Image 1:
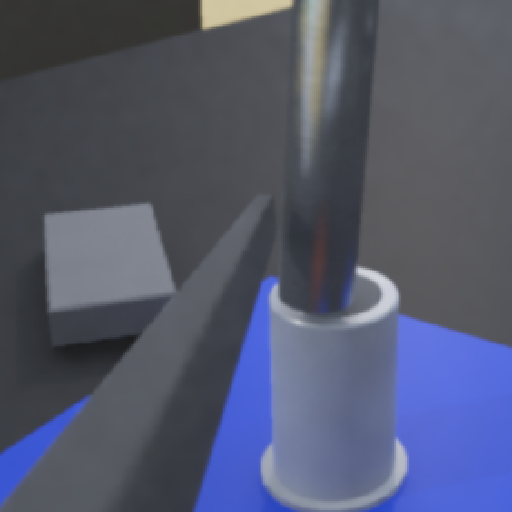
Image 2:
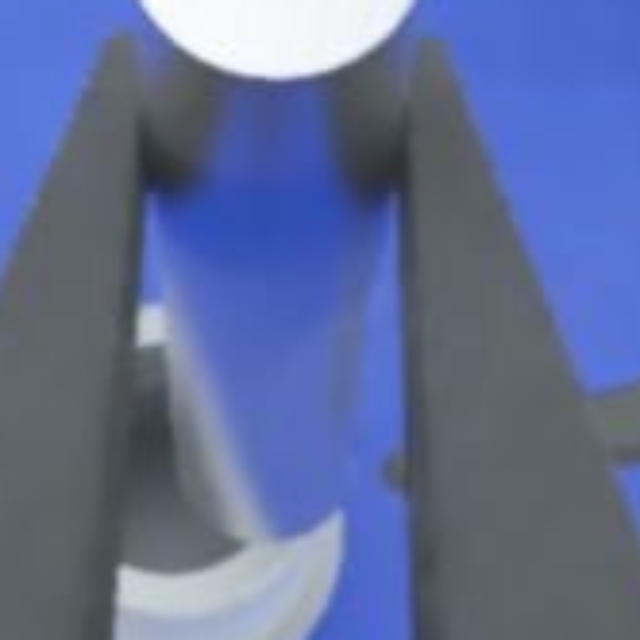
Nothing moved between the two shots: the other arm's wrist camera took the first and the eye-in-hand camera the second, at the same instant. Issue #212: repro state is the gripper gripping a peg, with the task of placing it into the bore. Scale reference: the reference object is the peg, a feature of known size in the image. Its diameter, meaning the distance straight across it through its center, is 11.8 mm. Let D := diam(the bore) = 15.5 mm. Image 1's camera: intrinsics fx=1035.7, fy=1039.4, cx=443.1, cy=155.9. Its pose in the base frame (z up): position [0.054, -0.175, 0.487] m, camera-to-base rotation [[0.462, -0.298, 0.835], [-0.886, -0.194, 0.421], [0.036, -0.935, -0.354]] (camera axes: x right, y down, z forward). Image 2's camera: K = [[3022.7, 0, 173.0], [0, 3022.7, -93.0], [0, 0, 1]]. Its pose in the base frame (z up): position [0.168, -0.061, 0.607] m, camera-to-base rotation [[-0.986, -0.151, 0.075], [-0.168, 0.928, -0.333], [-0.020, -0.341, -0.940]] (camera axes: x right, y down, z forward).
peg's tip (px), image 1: x=316, y=293
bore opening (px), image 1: x=334, y=293
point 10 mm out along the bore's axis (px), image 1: x=334, y=236
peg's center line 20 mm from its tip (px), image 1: x=324, y=173
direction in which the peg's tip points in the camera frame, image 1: [-0.11, 0.92, 0.37]
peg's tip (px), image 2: x=266, y=452
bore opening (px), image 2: x=170, y=457
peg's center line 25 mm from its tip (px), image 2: x=268, y=346
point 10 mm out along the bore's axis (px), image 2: x=167, y=429
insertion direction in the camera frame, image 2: [0.02, 0.34, 0.94]
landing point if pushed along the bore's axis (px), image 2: x=266, y=460
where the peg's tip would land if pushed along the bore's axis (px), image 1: x=316, y=311
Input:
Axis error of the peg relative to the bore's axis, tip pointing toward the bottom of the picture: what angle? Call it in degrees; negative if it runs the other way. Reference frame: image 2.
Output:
4
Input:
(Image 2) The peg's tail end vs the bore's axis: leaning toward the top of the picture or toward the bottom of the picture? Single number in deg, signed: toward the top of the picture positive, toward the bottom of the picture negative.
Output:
4
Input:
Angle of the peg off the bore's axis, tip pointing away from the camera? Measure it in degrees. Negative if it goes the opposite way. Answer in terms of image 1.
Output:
1
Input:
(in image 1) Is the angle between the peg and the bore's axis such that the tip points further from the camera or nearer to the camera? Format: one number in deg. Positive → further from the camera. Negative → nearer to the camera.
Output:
1
